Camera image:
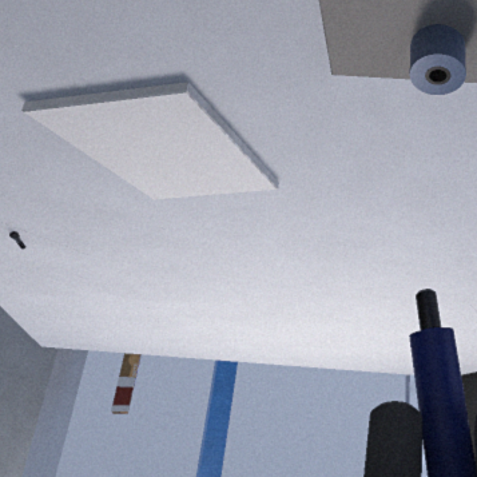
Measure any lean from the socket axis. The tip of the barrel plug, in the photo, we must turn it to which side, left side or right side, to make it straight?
right
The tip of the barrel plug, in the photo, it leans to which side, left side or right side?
left
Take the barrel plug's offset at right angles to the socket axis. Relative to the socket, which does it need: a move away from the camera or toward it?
away
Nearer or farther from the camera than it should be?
nearer
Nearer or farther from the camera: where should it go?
farther
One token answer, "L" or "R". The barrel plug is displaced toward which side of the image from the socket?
L
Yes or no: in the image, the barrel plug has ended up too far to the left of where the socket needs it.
Yes
